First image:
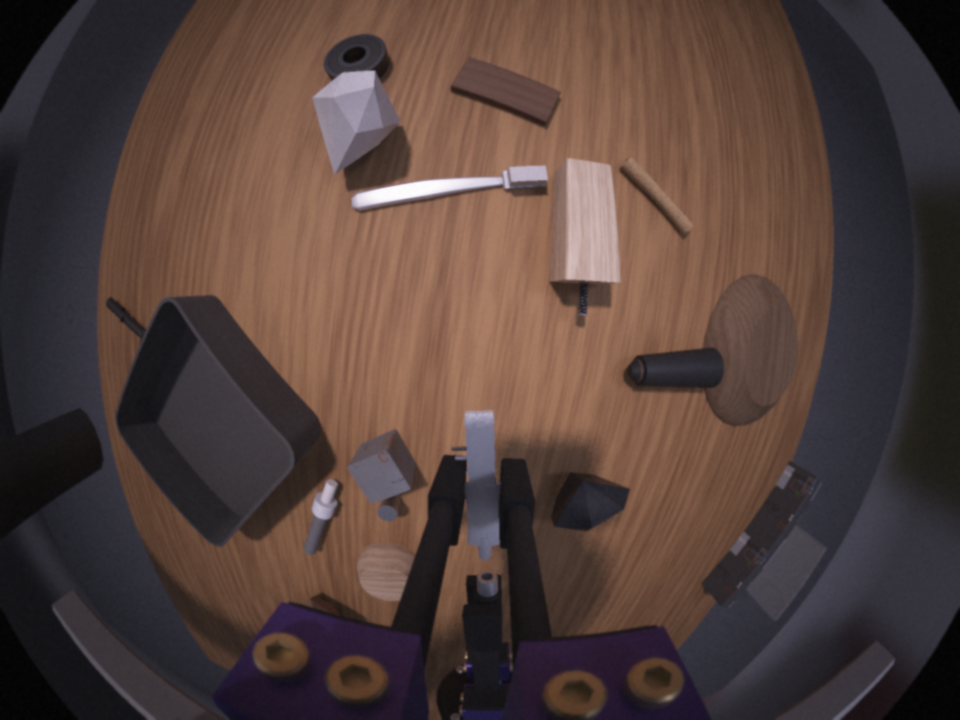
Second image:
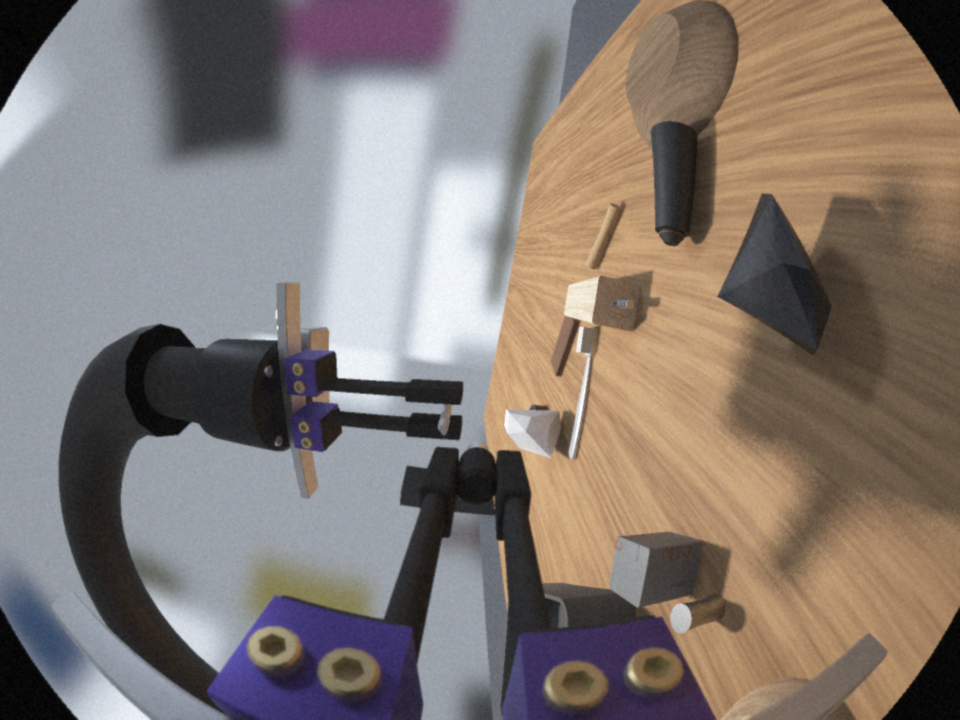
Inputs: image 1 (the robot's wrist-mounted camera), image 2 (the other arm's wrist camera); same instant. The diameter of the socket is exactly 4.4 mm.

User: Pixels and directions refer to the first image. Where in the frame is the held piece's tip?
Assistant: (485, 558)

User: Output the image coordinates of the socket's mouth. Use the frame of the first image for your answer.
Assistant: (487, 576)

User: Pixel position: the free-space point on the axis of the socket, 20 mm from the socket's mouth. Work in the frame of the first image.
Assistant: (485, 534)

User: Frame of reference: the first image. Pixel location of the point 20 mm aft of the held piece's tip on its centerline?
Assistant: (482, 505)

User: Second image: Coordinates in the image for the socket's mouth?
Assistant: (478, 452)

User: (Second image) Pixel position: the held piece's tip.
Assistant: (442, 428)

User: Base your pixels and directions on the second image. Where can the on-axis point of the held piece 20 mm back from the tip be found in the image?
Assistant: (446, 413)

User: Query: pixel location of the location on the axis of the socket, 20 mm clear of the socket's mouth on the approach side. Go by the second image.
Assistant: (479, 431)

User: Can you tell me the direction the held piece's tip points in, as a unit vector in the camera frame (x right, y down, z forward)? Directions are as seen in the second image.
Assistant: [0.03, 0.13, -0.99]

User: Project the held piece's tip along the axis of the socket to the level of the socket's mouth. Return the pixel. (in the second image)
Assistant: (434, 448)

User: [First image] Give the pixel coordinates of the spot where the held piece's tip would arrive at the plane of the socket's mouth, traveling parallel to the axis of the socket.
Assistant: (487, 602)

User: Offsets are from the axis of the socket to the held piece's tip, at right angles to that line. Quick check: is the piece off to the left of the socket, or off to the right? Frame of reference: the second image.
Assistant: It's off to the left.

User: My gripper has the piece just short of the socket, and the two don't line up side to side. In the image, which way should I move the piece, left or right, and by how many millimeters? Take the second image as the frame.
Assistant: Right, 13.5 mm

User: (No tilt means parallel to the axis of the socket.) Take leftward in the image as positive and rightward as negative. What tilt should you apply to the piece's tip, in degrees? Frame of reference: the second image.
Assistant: 3°

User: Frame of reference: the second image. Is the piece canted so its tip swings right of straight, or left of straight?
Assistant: Right
